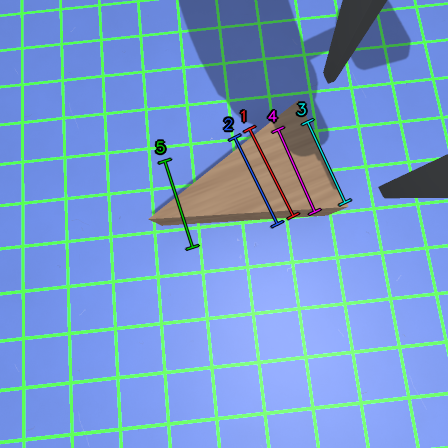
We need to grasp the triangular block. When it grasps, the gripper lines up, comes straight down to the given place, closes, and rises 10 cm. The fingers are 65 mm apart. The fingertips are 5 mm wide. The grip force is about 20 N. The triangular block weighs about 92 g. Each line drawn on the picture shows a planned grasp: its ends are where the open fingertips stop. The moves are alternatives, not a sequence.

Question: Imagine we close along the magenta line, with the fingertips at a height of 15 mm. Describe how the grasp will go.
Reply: A finger hits the triangular block on the way in.

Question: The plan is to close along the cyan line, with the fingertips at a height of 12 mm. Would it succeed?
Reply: No.
